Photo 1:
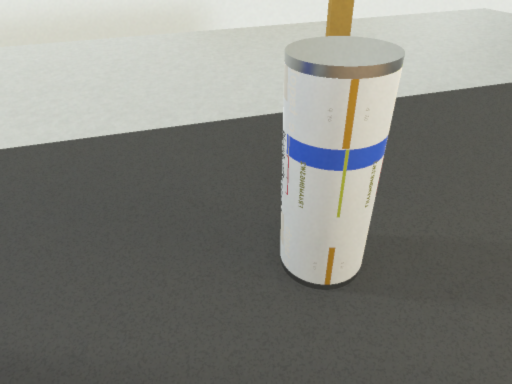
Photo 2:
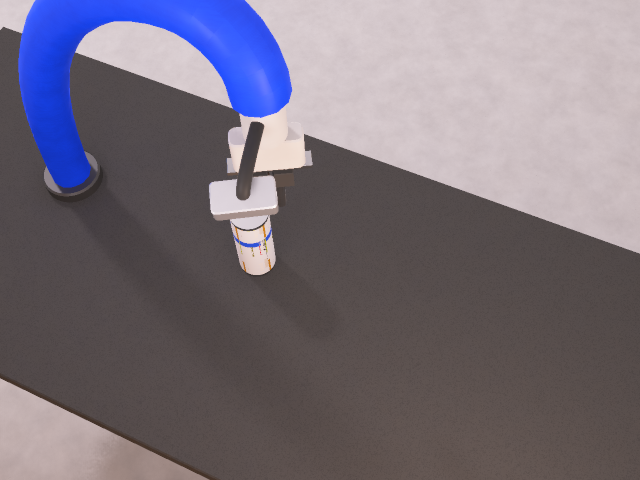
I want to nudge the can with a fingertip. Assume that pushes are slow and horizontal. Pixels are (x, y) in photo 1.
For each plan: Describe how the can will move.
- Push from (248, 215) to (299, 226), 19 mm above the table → It slides along, and stays upright.
